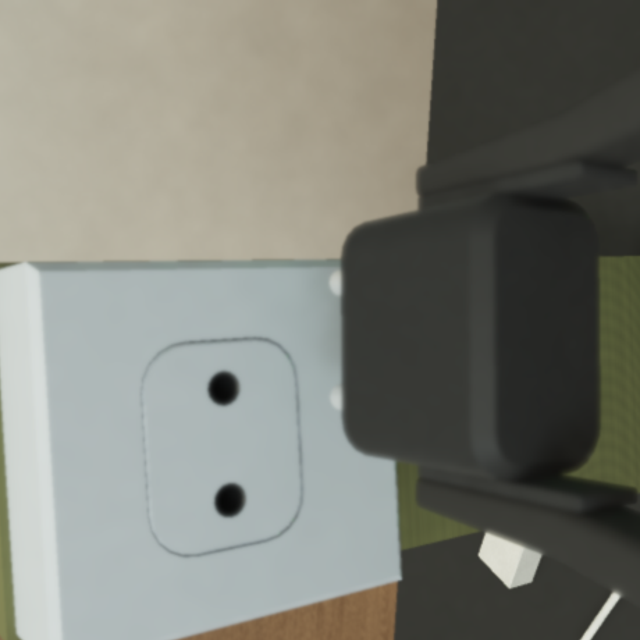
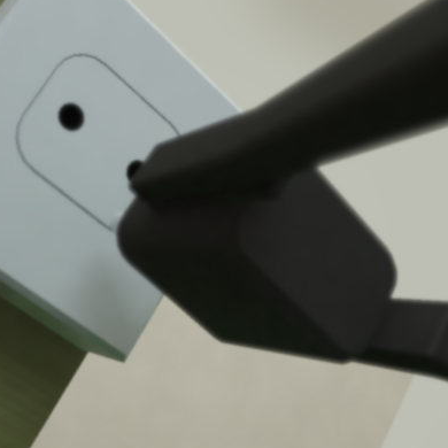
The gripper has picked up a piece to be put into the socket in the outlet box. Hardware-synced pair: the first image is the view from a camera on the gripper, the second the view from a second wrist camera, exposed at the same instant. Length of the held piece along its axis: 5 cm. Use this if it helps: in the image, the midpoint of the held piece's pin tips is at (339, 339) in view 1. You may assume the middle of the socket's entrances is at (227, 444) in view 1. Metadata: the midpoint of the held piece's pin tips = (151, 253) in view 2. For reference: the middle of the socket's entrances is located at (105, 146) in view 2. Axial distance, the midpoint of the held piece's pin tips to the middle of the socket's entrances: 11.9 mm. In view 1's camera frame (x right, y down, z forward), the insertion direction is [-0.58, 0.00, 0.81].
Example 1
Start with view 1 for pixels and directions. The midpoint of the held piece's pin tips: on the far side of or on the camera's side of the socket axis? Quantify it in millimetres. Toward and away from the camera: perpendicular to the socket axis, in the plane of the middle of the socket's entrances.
Far side, 12.8 mm
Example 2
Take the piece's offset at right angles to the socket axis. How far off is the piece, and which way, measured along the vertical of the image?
19.3 mm toward the top
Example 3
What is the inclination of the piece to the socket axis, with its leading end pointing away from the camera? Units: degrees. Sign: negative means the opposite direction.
1
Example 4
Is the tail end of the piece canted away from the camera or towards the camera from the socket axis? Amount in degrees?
Towards, 1 degree
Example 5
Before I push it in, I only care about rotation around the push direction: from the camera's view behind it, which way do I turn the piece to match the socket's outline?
Counterclockwise
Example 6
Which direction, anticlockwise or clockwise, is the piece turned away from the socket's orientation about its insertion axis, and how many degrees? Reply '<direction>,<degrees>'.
clockwise,3
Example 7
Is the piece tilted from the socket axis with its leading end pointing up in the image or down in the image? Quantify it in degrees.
0 degrees
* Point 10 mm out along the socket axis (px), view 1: (253, 450)
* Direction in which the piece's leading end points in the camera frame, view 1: [-0.56, 0.01, 0.83]
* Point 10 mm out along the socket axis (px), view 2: (127, 141)
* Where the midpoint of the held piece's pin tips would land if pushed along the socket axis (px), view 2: (125, 252)
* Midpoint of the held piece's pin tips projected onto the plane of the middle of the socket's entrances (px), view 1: (304, 339)
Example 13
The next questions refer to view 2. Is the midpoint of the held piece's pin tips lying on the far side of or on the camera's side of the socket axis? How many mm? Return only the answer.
Far side, 2.1 mm
